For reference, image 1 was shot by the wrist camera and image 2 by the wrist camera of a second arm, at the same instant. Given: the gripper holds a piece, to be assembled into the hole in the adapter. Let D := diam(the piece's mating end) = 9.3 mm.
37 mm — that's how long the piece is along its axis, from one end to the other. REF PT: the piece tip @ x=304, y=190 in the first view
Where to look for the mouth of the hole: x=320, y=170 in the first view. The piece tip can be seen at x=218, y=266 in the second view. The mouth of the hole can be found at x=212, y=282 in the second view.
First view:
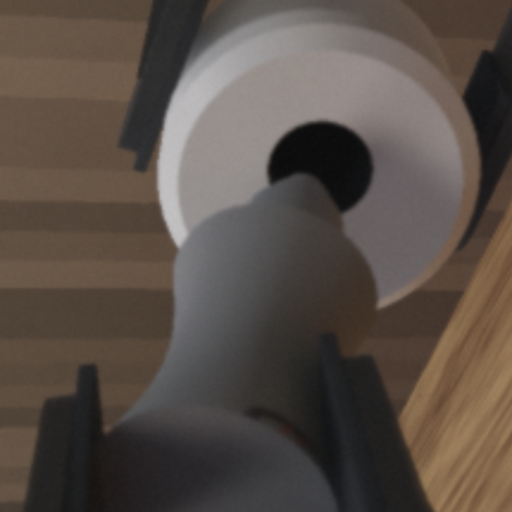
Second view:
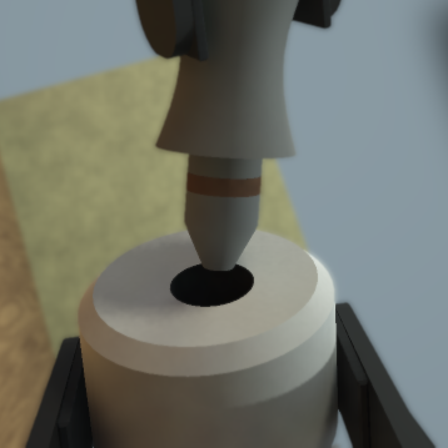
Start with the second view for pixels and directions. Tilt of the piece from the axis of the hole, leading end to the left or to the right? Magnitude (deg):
8 degrees left

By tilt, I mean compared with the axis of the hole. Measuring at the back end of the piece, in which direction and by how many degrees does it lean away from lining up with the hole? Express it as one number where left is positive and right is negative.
-8°
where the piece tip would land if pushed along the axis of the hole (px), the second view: x=218, y=273
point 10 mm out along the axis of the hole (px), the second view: x=206, y=206
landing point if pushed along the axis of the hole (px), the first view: x=303, y=186
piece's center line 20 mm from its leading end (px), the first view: x=261, y=334

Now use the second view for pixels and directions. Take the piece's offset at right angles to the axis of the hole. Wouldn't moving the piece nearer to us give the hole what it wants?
Yes
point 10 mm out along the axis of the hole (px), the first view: x=326, y=219

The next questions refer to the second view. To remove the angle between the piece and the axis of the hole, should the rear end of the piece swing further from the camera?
no

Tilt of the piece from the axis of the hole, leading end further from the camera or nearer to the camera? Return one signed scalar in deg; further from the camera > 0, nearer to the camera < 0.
-13
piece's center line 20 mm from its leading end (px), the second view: x=228, y=106
